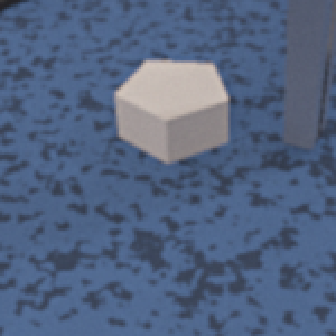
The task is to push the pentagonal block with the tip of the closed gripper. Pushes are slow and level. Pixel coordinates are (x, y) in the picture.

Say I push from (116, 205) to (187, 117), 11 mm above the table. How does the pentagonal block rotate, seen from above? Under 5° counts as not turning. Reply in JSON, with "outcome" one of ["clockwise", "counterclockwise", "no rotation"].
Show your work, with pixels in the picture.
In the picture, it goes mostly up.
The center of mass is at (174, 108). Projected to the push's height, it's at (174, 103).
The push's line passes right of the center of mass.
Pushing up, right of the center of mass, turns it counterclockwise.
Answer: {"outcome": "counterclockwise"}
